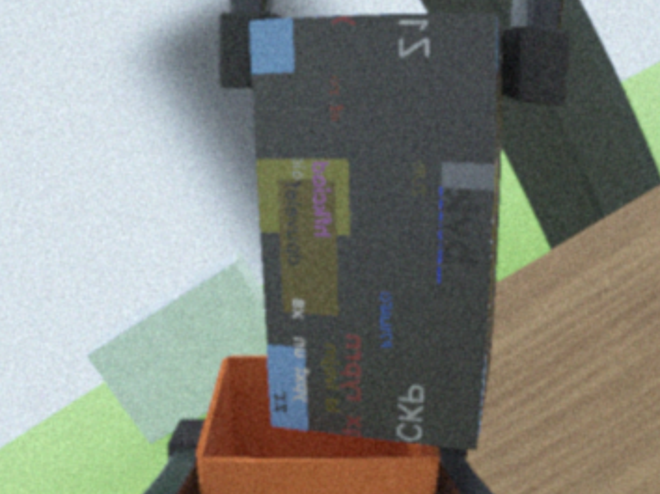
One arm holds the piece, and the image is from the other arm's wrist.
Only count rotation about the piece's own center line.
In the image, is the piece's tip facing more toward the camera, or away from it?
Away
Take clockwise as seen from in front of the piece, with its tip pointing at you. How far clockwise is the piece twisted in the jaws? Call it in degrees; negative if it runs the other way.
-13
